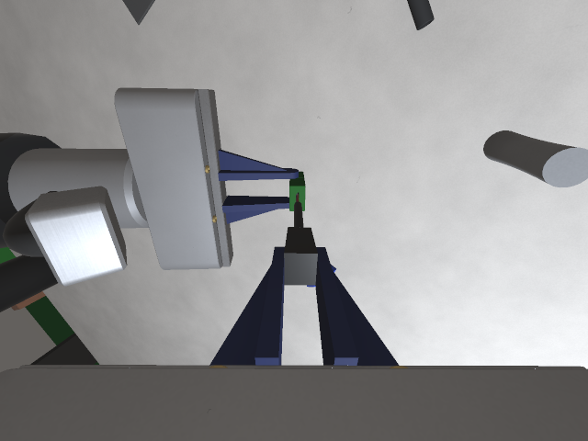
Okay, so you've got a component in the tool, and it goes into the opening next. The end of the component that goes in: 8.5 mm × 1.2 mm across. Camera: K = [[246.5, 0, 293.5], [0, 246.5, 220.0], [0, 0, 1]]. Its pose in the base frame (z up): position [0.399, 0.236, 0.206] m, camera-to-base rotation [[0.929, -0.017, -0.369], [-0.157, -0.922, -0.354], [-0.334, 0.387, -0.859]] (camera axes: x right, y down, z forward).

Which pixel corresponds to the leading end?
x=297, y=199
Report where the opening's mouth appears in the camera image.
x=297, y=199
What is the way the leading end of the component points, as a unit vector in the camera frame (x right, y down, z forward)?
[0.00, -0.45, 0.89]
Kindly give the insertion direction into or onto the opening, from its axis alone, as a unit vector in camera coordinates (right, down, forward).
[-0.01, -0.45, 0.89]
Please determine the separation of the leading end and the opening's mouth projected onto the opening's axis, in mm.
1.6 mm
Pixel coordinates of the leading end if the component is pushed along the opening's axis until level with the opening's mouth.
x=297, y=198
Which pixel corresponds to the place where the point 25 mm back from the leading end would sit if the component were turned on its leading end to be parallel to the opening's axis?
x=298, y=217
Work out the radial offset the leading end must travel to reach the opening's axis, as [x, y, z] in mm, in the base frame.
[0.0, -0.1, 0.0]
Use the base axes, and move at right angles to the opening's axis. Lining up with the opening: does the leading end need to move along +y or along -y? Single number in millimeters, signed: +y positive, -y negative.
-0.1
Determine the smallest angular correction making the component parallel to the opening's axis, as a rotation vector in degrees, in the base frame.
[0, 0, 0]
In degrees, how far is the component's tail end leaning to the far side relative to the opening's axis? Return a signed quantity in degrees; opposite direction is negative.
0
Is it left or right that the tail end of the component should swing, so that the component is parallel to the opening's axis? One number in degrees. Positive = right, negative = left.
0
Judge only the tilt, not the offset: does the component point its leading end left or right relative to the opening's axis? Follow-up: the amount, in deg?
0°
